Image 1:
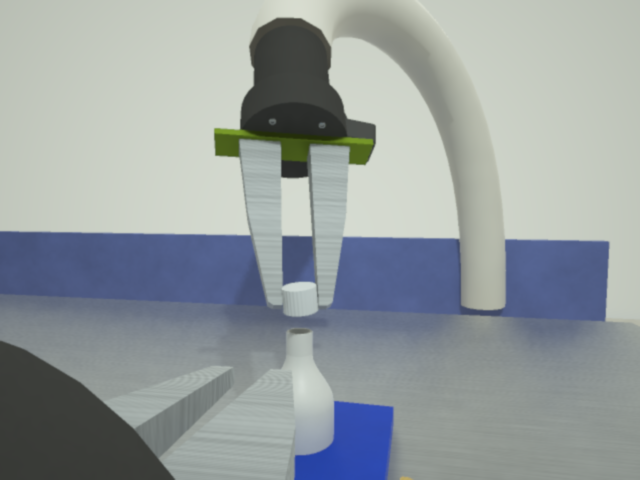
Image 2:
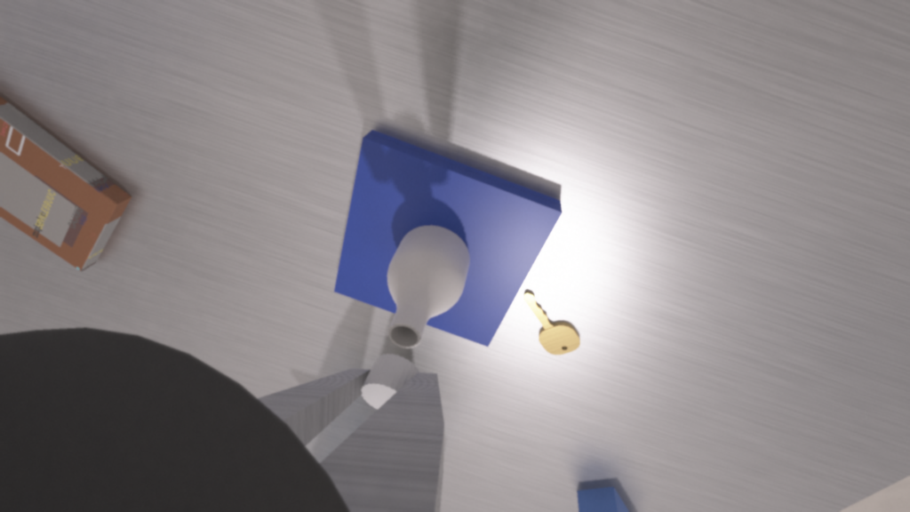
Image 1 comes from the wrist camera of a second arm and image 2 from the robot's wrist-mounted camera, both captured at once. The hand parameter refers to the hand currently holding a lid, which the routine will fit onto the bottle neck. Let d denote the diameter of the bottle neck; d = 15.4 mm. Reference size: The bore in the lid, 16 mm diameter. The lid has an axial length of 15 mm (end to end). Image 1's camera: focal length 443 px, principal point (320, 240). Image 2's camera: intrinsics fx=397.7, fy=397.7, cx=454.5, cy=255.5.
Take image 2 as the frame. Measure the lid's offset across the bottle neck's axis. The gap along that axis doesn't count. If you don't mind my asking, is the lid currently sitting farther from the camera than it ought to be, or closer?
farther
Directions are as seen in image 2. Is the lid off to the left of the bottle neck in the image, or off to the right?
It's off to the right.
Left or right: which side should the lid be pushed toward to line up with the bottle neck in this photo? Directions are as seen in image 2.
left
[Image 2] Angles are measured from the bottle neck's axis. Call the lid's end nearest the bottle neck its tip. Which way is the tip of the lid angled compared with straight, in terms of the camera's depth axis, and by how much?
Toward the camera, 6°
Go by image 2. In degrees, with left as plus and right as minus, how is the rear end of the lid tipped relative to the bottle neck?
+4°
